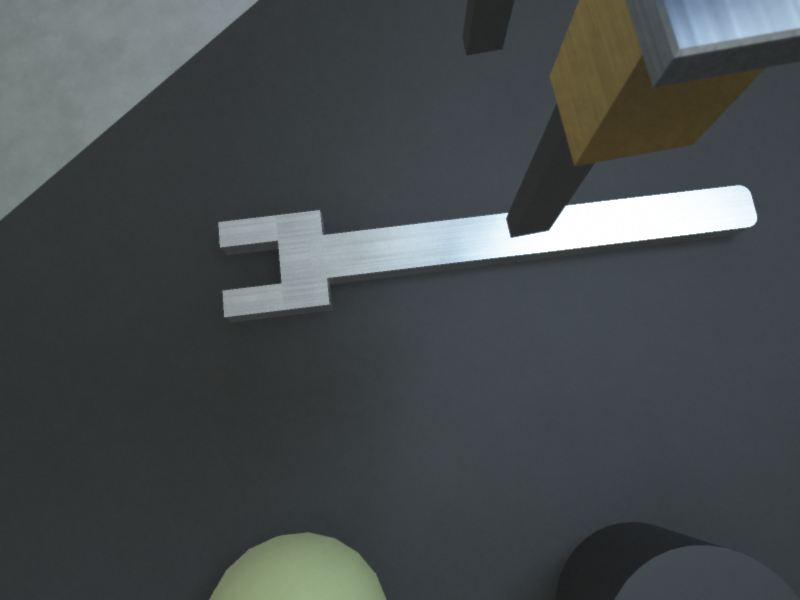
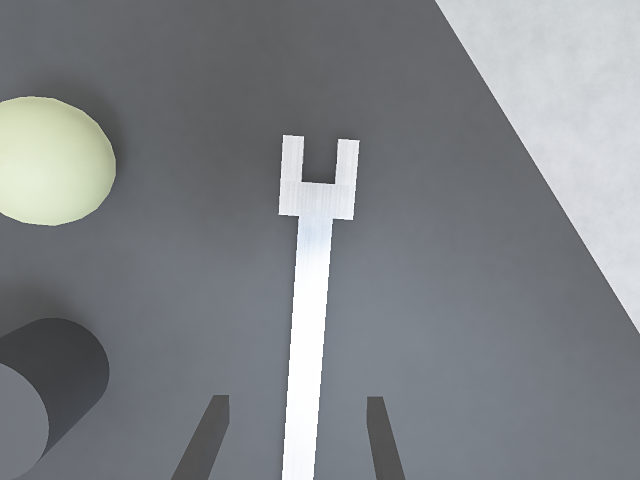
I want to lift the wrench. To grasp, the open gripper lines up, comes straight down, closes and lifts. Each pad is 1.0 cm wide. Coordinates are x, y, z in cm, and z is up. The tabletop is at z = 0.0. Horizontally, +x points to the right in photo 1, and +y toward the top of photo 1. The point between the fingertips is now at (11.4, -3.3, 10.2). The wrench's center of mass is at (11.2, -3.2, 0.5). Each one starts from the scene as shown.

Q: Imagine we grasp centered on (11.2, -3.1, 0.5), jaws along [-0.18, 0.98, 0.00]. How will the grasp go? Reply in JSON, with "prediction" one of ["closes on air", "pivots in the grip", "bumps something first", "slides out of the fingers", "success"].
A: {"prediction": "success"}

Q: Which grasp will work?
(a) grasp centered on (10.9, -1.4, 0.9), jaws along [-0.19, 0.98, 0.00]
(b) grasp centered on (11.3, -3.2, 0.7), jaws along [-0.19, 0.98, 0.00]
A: (b)

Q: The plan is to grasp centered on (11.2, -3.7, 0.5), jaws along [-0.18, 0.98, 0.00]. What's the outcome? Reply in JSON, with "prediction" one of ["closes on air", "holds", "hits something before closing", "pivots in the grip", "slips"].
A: {"prediction": "holds"}

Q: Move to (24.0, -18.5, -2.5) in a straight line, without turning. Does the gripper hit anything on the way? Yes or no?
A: Yes

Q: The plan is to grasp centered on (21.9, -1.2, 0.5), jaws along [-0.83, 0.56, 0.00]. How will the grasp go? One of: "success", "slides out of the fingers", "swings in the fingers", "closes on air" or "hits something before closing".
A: swings in the fingers

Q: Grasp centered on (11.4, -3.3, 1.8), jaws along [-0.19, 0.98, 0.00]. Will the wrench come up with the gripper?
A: No.

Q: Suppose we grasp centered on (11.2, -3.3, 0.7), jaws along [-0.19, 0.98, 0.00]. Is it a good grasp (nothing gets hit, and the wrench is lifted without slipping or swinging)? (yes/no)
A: yes

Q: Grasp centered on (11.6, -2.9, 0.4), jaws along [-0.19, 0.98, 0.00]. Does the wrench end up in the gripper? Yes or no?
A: Yes

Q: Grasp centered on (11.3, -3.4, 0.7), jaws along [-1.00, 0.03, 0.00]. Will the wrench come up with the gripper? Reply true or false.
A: false

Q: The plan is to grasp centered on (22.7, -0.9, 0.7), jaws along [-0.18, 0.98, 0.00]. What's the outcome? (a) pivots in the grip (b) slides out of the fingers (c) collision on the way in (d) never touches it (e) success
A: a

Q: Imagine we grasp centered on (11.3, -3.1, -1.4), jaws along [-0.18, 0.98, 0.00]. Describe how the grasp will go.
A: A finger hits the table on the way in.

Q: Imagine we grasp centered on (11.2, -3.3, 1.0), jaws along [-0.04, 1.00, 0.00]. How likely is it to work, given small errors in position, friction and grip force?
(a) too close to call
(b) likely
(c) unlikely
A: a
